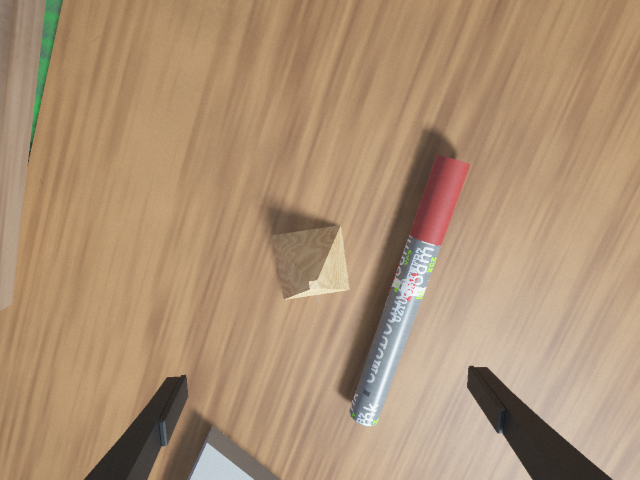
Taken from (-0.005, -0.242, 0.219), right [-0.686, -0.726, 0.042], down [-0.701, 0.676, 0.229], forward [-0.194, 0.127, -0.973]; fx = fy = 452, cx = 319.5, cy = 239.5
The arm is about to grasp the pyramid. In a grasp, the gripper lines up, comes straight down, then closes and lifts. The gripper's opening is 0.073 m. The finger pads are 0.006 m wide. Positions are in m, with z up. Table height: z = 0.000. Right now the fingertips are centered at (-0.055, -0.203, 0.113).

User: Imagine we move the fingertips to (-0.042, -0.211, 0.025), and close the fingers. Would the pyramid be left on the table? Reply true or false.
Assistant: true
